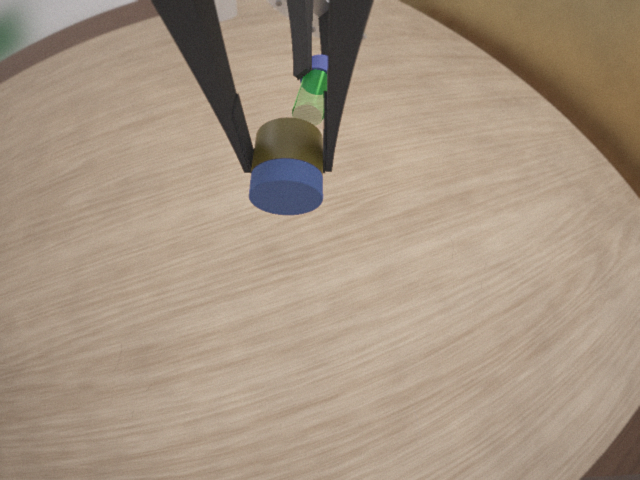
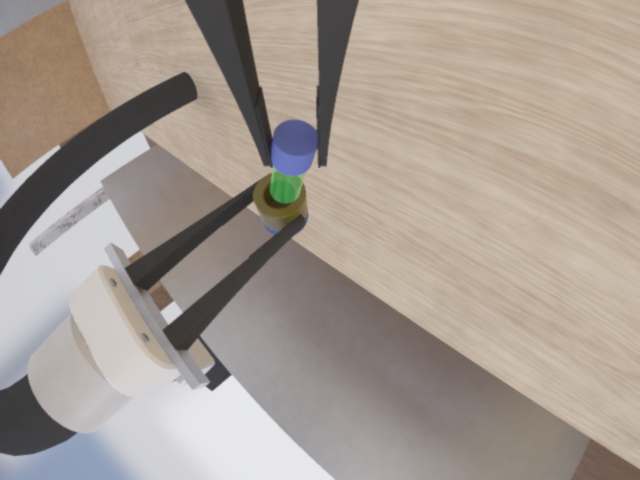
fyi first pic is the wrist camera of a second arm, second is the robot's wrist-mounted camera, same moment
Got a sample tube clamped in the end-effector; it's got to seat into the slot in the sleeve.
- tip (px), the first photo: (307, 116)
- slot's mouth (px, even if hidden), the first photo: (289, 138)
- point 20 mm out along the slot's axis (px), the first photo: (291, 104)
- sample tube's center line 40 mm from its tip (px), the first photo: (320, 70)
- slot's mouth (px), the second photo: (279, 193)
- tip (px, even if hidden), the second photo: (284, 190)
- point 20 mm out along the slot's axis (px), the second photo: (273, 173)
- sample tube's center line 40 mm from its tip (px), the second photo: (295, 140)
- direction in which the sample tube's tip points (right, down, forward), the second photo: [-0.19, 0.33, 0.93]
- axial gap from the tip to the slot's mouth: 12.6 mm
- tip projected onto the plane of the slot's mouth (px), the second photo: (287, 202)
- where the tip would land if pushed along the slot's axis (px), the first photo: (306, 138)
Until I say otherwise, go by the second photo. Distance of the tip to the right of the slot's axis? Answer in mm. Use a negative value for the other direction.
3.0
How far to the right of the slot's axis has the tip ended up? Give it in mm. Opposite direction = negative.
3.0
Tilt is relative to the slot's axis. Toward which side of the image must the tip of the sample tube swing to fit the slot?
Right
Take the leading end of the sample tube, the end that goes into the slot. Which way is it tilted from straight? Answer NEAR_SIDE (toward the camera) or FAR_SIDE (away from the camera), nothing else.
FAR_SIDE
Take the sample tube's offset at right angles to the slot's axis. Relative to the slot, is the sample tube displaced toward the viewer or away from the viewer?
Toward the viewer
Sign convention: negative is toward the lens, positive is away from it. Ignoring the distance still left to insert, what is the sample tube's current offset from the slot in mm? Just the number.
-6.4
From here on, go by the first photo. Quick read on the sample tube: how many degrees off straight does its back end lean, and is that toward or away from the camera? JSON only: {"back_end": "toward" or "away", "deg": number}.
{"back_end": "away", "deg": 8}
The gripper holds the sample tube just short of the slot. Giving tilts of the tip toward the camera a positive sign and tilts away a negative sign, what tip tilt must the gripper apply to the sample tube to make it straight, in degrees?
-8°
